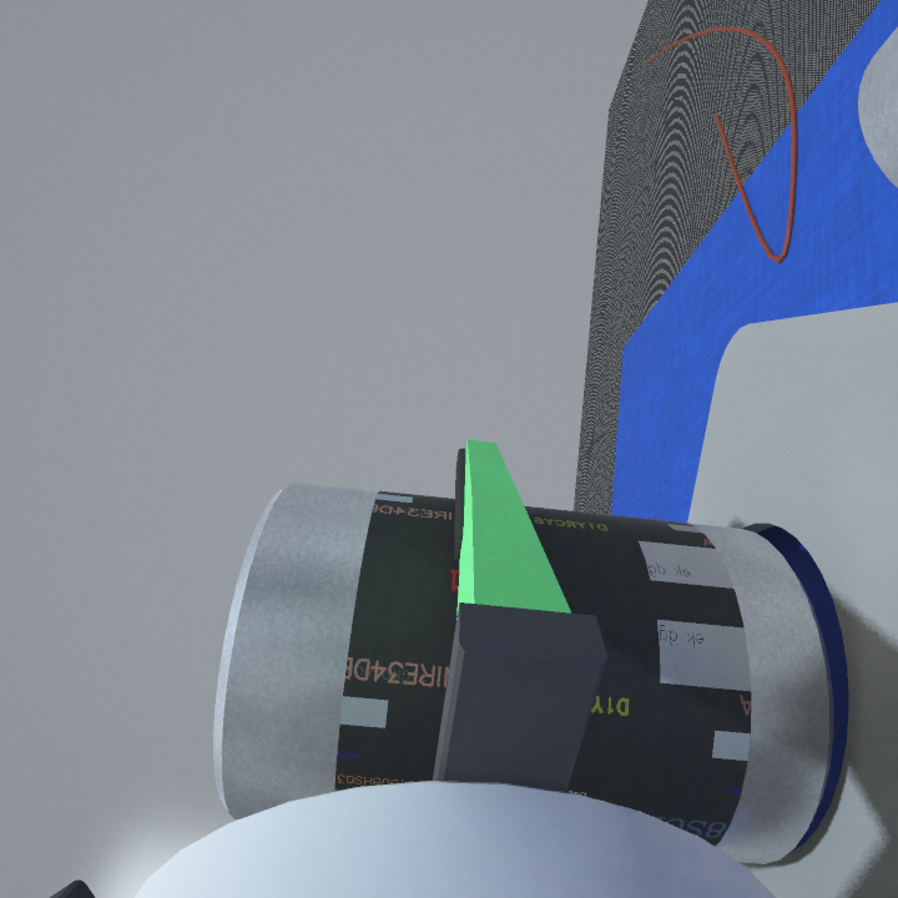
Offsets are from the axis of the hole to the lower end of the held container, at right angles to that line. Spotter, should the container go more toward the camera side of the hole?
No

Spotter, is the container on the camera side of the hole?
Yes

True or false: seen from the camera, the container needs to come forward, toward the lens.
False

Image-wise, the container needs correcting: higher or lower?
Higher

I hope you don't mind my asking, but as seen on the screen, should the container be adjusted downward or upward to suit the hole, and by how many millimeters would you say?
Upward, 1.7 mm

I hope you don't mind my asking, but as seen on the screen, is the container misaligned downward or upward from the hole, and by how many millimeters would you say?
Downward, 1.7 mm

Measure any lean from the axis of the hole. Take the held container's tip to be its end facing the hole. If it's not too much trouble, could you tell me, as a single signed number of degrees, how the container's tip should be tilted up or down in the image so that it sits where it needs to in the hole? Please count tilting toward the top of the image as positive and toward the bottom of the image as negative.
-2°
